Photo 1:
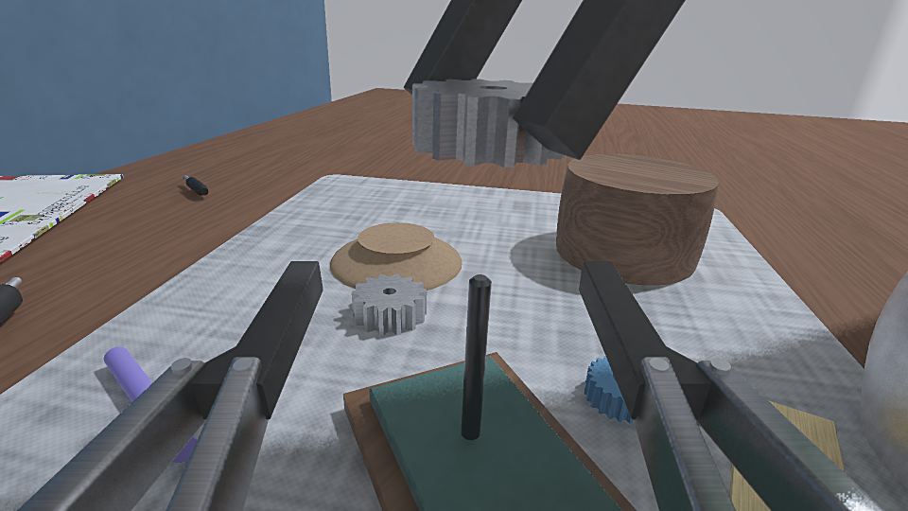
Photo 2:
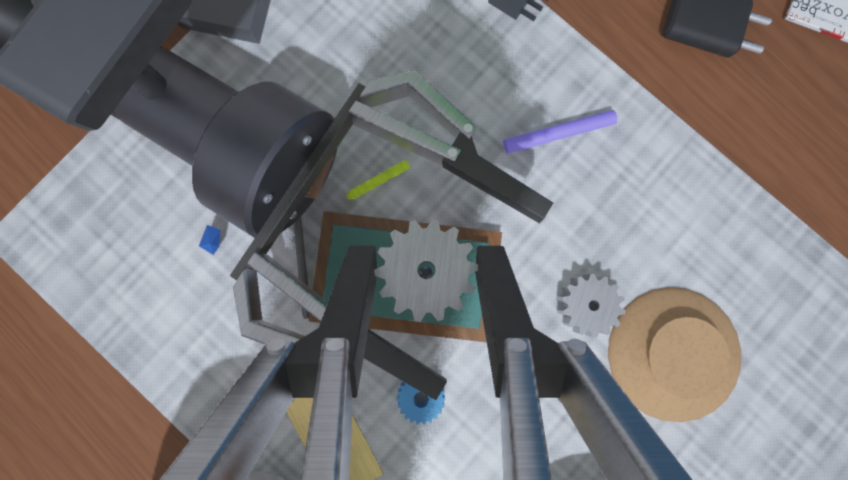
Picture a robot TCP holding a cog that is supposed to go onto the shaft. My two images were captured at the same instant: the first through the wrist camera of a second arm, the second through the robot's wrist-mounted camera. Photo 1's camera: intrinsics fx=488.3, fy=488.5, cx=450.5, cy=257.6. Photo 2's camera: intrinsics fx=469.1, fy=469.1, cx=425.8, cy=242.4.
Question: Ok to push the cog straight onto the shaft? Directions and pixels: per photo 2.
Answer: Yes. It's lined up and straight, so slide it straight on.
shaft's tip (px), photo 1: [480, 277]
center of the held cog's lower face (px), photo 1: [489, 147]
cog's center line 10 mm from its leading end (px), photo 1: [491, 103]
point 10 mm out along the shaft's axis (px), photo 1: [482, 243]
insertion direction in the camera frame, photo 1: [-0.03, 0.90, 0.44]
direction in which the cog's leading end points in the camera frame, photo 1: [-0.03, 0.90, 0.43]
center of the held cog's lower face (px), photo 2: [426, 270]
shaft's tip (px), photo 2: [425, 273]
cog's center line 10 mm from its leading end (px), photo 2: [426, 270]
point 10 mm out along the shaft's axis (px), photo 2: [425, 272]
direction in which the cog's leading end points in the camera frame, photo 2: [-0.01, 0.08, 1.00]
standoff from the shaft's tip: 35.2 mm
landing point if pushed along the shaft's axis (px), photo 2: [426, 273]
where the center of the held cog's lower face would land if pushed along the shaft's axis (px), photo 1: [480, 277]
